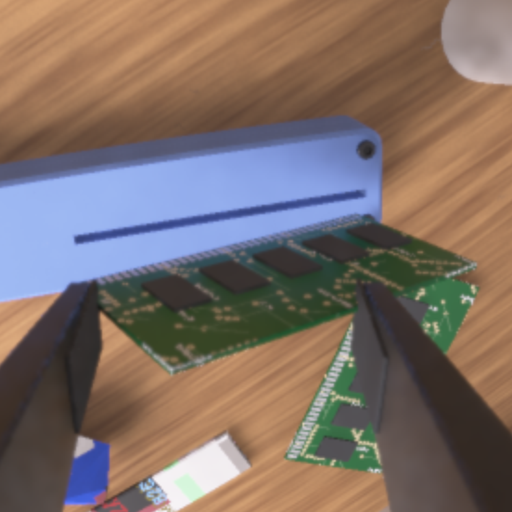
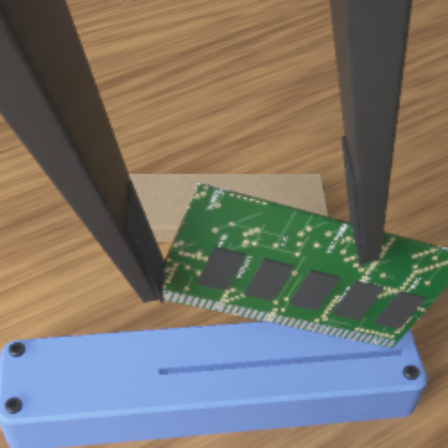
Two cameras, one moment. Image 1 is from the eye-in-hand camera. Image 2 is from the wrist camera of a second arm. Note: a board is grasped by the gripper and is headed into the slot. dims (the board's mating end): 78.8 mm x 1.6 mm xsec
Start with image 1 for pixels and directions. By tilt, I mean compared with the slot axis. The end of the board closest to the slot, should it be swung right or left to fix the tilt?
It should be swung right.

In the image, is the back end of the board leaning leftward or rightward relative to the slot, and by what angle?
Rightward, 19°

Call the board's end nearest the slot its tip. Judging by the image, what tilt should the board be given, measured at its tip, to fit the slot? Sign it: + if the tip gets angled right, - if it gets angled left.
19°

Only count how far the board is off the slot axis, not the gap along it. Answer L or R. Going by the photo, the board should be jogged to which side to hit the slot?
R

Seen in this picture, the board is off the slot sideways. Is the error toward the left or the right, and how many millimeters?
Toward the left, 3.7 mm

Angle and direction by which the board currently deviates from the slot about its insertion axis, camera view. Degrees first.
4° clockwise
